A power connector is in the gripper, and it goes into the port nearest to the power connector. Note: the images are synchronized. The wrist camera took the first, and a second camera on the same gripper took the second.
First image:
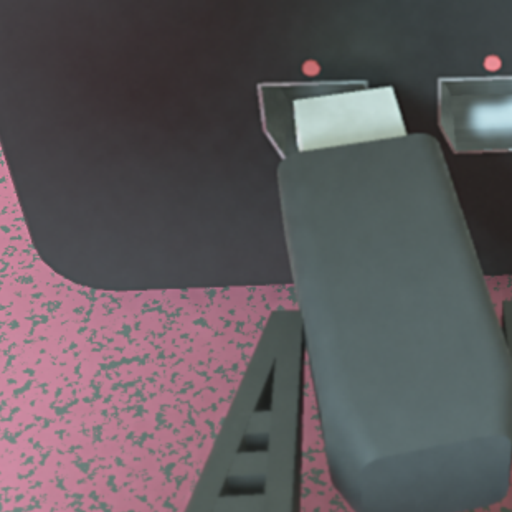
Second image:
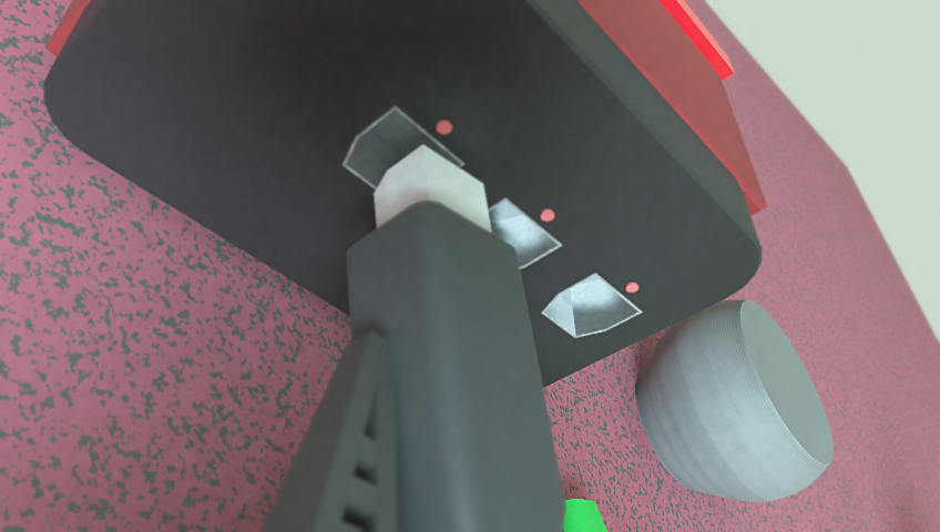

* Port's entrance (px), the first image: [316, 120]
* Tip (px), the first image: [344, 127]
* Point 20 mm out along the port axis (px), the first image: [311, 232]
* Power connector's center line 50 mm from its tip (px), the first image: [429, 456]
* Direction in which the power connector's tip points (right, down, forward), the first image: [-0.26, -0.65, 0.71]
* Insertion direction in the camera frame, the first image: [-0.08, -0.67, 0.74]
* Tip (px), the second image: [424, 184]
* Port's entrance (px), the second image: [398, 160]
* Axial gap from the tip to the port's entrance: 3.1 mm
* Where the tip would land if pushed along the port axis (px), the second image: [424, 169]
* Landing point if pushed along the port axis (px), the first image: [345, 111]

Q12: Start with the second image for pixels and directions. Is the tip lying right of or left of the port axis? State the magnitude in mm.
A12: Right, 3.8 mm

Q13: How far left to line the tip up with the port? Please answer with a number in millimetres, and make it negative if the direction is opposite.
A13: 3.8

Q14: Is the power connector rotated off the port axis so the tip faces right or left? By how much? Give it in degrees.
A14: Left, 7°

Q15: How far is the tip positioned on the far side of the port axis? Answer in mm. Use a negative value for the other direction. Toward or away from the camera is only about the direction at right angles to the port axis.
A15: 1.5

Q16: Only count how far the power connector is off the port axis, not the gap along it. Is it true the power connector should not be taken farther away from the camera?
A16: Yes

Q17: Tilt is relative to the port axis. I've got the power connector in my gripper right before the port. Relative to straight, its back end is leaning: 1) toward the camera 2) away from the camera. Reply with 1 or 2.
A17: 2

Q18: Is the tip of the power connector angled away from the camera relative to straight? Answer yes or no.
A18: no

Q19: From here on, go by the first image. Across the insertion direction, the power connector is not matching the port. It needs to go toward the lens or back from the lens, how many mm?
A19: Back from the lens, 1.8 mm.

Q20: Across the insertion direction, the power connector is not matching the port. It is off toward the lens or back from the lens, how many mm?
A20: Toward the lens, 1.8 mm.

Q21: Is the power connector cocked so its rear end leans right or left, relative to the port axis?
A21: Right

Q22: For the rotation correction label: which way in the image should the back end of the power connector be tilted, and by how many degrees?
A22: Left, 10°
